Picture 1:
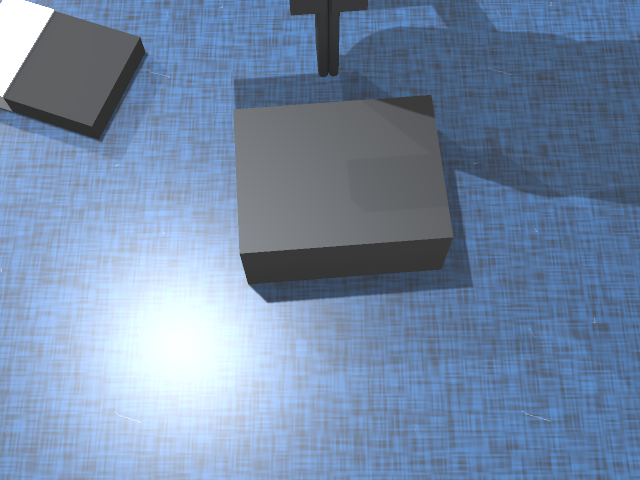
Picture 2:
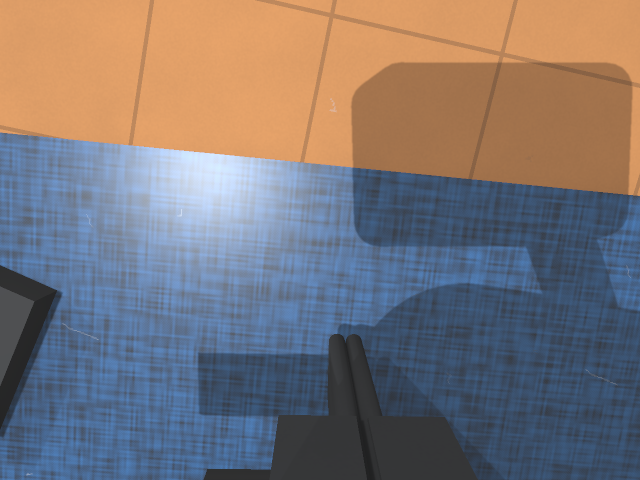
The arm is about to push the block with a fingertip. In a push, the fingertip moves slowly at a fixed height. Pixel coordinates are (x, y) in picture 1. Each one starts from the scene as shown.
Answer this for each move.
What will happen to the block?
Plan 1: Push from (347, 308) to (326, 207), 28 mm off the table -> It slides, and turns clockwise by about 5° (seen from above).
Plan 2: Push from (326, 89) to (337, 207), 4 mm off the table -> It slides along with almost no turn.
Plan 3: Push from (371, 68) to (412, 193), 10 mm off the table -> It slides, and turns clockwise by about 40° (seen from above).
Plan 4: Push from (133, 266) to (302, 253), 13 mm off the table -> It slides, and turns counterclockwise by about 15° (seen from above).
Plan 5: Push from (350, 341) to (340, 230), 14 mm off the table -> It slides along with almost no turn.
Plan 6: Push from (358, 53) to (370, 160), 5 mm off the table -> It slides, and turns clockwise by about 10° (seen from above).
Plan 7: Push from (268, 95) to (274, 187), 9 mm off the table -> It slides, and turns counterclockwise by about 30° (seen from above).
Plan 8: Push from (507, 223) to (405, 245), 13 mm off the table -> It slides, and turns clockwise by about 10° (seen from above).
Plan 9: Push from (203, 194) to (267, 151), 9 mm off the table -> It slides, and turns clockwise by about 15° (seen from above).
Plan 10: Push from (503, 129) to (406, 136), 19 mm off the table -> It slides, and turns counterclockwise by about 5° (seen from above).
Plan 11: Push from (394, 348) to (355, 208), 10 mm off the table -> It slides, and turns counterclockwise by about 5° (seen from above).
